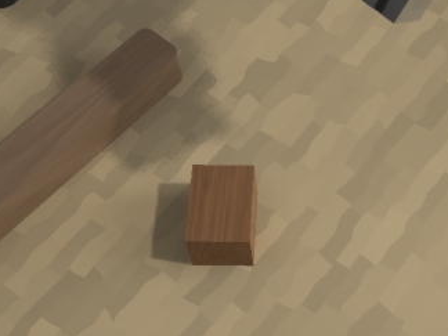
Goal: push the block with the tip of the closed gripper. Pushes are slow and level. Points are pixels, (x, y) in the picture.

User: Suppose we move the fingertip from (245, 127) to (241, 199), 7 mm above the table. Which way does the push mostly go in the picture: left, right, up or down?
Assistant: down

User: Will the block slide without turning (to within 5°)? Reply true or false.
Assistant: false
